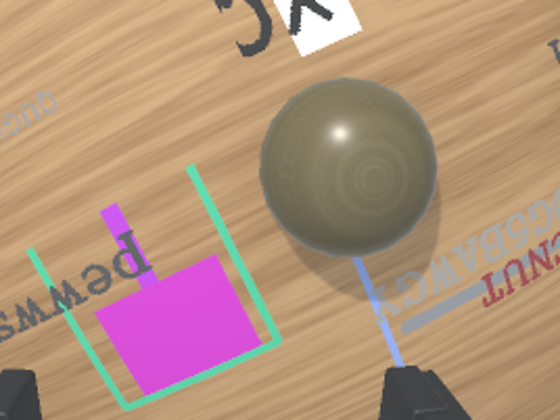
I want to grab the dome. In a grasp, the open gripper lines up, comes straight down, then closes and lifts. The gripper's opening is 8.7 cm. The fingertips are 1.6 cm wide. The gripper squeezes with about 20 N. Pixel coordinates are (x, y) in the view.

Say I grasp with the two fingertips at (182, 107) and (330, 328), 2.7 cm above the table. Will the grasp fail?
Yes.
